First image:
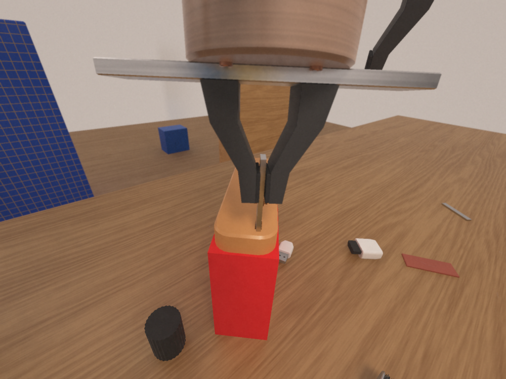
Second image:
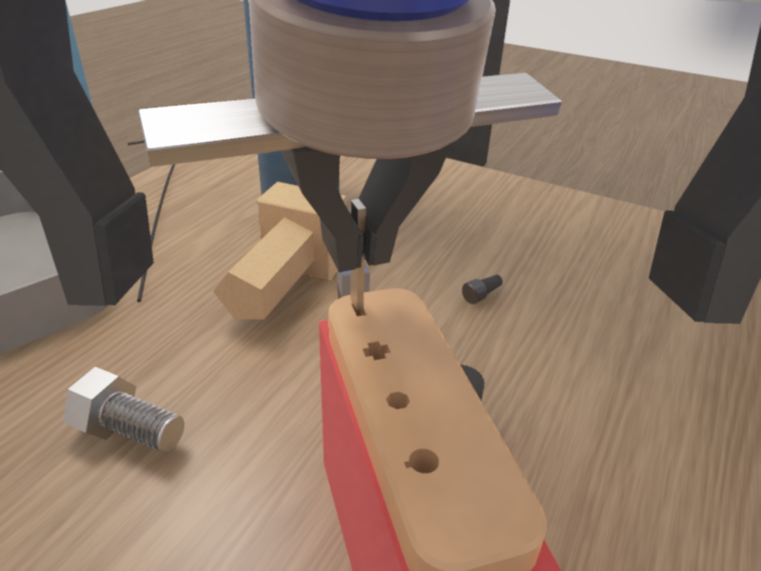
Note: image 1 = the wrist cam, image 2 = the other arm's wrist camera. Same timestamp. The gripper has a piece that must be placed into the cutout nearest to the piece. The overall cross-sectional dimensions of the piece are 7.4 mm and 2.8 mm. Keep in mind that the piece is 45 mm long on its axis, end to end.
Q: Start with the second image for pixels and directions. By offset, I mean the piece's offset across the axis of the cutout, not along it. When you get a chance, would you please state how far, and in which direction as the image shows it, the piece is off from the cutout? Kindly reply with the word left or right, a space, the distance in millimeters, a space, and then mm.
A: left 0.7 mm
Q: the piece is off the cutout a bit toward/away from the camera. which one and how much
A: away, 2.8 mm
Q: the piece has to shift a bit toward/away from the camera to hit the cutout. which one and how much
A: toward, 2.8 mm
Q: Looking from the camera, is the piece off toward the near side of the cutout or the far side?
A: Far side
